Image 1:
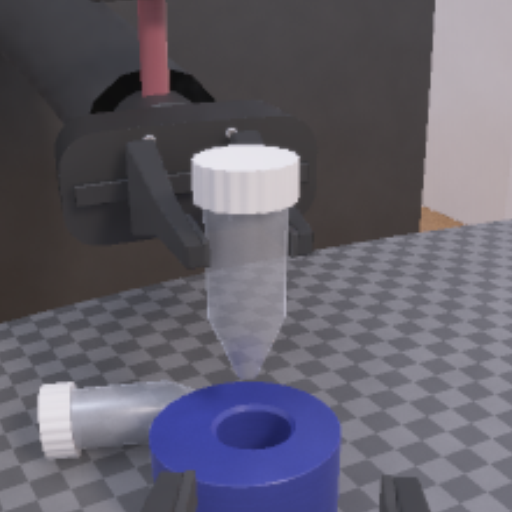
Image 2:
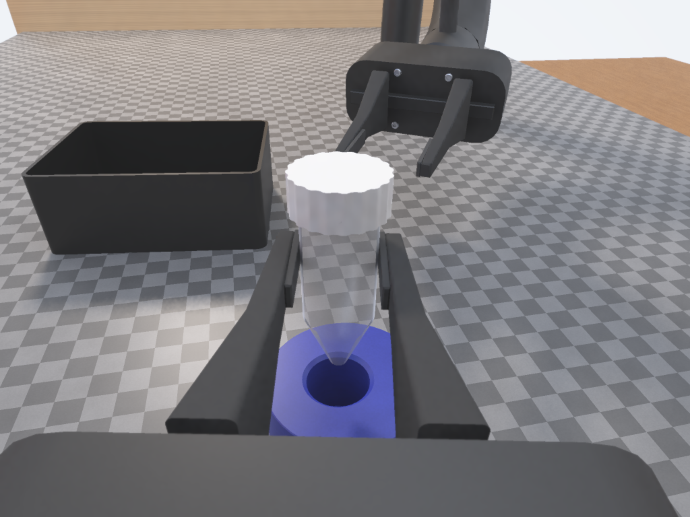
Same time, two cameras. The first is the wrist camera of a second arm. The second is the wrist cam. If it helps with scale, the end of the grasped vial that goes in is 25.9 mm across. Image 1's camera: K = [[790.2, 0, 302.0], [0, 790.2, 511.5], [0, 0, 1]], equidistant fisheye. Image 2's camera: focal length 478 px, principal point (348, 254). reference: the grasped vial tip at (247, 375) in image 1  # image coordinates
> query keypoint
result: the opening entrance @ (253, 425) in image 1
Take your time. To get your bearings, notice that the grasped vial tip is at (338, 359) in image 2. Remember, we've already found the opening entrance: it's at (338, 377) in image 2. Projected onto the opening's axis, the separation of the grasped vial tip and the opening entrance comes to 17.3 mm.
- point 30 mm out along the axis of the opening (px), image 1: (251, 349)
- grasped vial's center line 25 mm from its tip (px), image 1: (246, 310)
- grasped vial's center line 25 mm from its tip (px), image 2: (338, 308)
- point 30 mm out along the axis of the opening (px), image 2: (338, 323)
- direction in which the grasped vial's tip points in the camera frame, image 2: [-0.02, 0.85, 0.53]
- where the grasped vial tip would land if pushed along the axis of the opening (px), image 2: (338, 389)
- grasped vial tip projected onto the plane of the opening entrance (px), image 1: (248, 417)
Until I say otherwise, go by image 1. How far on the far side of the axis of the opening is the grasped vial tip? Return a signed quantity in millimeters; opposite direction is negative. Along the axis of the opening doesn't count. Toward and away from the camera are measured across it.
6
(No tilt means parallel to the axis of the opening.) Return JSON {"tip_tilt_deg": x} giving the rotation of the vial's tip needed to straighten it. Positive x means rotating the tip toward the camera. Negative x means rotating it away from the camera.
{"tip_tilt_deg": 2}
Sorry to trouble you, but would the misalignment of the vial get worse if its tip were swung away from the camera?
Yes
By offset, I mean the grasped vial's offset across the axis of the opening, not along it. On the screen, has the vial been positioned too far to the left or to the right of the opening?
It has been positioned too far to the left.
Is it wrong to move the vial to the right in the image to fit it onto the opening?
No
